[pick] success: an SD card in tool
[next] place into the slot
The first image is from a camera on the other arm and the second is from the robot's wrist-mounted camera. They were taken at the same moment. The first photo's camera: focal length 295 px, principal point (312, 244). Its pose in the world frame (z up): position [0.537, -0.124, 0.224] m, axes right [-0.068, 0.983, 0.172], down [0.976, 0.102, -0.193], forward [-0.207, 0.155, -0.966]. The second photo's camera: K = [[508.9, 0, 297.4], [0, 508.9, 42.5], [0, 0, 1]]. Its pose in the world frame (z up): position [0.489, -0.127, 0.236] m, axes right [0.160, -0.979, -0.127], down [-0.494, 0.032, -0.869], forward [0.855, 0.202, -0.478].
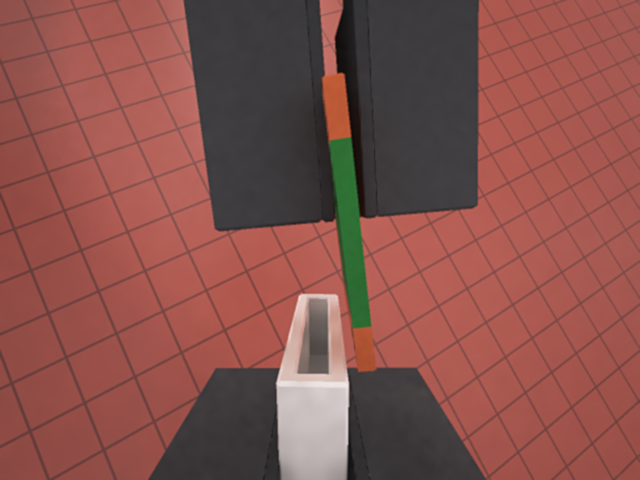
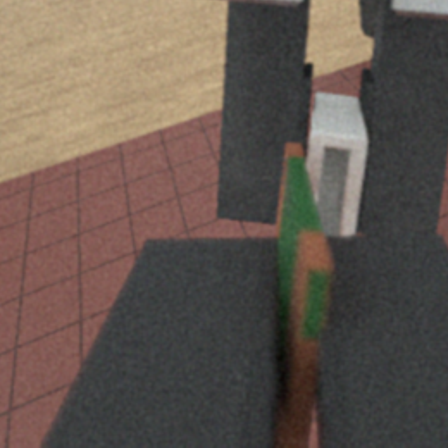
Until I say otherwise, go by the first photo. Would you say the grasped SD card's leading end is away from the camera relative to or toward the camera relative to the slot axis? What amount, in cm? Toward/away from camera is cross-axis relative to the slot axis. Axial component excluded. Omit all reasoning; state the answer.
0.1 cm toward

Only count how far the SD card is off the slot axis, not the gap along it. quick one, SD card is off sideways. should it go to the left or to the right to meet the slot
to the left

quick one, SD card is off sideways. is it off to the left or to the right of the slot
to the right

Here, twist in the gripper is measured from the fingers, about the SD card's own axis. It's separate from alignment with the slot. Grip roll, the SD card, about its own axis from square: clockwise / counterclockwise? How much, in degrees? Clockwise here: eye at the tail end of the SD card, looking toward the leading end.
7 degrees clockwise

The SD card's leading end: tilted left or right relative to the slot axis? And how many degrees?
7 degrees right

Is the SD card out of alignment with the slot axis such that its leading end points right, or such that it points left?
Right

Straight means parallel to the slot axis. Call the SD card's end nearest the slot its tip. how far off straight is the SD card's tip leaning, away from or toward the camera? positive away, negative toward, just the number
+3°

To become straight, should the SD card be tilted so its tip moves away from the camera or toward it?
It should be tilted so its tip moves toward the camera.

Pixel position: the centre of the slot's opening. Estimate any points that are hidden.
(316, 324)

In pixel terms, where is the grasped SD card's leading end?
(356, 323)

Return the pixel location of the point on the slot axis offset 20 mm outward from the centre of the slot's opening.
(315, 199)

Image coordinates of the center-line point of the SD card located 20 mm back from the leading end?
(341, 195)

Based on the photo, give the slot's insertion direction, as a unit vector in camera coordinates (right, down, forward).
[0.01, 0.99, 0.17]

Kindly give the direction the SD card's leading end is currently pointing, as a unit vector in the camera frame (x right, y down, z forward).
[0.14, 0.97, 0.21]

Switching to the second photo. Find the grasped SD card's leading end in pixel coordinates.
(283, 222)

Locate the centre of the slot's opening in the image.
(326, 233)

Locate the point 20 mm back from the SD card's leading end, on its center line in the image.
(292, 310)

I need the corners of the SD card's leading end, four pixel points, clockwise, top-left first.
(286, 142), (300, 143), (281, 300), (267, 299)

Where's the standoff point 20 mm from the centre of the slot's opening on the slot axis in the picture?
(325, 328)

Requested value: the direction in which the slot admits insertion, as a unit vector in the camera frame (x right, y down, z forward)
[0.06, -0.14, 0.99]

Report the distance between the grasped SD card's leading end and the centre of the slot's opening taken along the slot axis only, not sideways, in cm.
0.1

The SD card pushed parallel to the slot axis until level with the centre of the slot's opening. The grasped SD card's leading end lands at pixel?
(284, 220)

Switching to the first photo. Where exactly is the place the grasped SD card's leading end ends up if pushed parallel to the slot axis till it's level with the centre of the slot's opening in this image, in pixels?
(356, 328)

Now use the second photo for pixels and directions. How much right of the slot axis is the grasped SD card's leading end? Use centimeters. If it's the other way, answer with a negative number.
-0.6

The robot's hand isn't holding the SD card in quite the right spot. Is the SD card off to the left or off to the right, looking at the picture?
It's off to the left.
